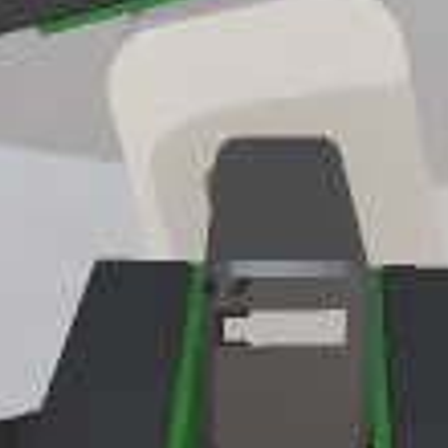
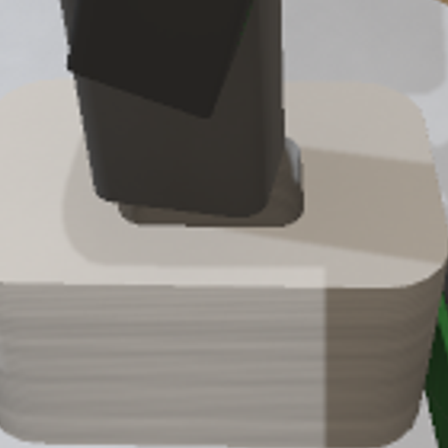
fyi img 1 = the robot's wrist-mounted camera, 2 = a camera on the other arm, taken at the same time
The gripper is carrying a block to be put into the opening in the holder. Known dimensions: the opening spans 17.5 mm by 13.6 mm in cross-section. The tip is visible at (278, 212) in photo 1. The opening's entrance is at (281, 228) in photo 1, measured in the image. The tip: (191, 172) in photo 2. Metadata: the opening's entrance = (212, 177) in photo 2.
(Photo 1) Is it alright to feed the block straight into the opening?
No. Swing the block's rear end 3 deg away from the camera, pivoting on its tip. Turn it 12 deg counterclockwise, as seen from its rear end. Shift the block 2.0 mm away from the camera. Then push it straight in.
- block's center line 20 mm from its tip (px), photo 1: (282, 281)
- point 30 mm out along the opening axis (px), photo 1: (292, 361)
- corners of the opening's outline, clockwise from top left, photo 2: (128, 132), (299, 134), (305, 228), (114, 225)
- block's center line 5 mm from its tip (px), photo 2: (187, 131)
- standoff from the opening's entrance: 0.6 mm
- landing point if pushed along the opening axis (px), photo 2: (191, 176)
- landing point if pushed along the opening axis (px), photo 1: (278, 210)
